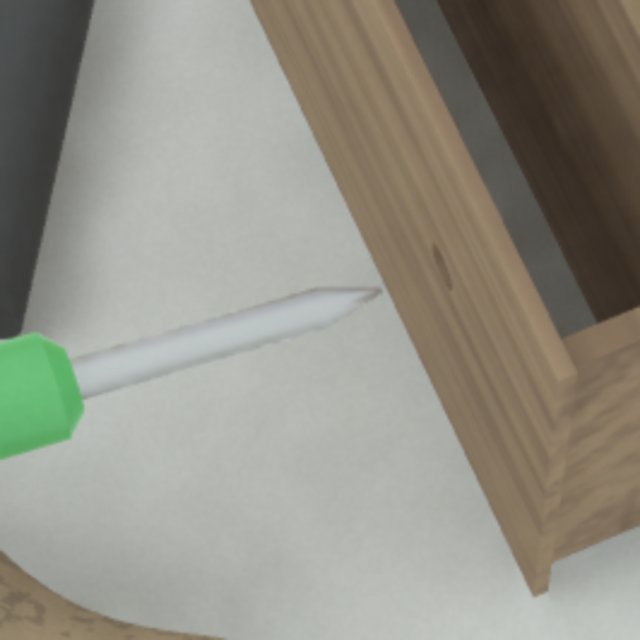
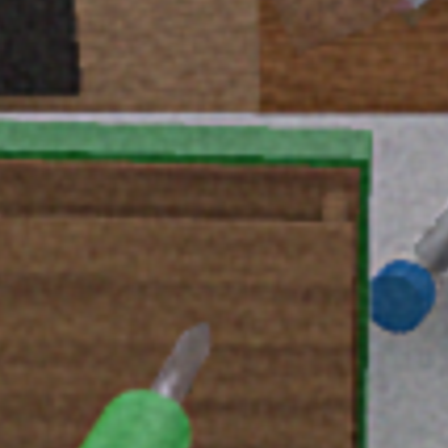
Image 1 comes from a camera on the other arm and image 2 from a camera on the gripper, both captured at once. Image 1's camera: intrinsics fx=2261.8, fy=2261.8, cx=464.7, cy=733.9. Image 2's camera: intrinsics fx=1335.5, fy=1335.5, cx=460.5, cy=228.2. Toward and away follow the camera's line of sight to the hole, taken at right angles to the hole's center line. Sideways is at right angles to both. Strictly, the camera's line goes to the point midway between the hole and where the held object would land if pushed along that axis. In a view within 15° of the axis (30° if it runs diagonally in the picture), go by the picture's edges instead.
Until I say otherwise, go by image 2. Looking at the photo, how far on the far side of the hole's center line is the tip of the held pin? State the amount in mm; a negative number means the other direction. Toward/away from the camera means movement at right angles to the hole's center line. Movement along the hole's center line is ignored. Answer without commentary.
-16
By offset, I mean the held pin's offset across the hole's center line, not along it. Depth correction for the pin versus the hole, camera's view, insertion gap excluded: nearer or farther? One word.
farther
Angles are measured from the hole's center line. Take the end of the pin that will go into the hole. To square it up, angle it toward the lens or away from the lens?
Toward the lens
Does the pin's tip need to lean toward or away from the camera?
It needs to lean toward the camera.
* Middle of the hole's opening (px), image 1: (441, 267)
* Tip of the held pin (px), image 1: (381, 290)
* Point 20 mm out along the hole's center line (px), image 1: (262, 339)
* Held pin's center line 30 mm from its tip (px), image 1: (79, 378)
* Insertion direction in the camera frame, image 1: [0.91, -0.39, 0.11]
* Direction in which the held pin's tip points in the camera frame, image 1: [0.93, -0.31, 0.19]
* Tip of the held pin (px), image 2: (205, 324)
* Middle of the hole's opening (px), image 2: (174, 383)
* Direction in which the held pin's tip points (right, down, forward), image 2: [0.03, -0.30, 0.95]
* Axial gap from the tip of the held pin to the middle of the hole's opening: 9 mm
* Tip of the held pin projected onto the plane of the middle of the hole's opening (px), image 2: (215, 294)
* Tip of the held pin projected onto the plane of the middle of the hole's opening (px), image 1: (468, 255)
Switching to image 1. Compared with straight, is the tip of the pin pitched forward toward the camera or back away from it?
The tip is pitched back away from the camera.
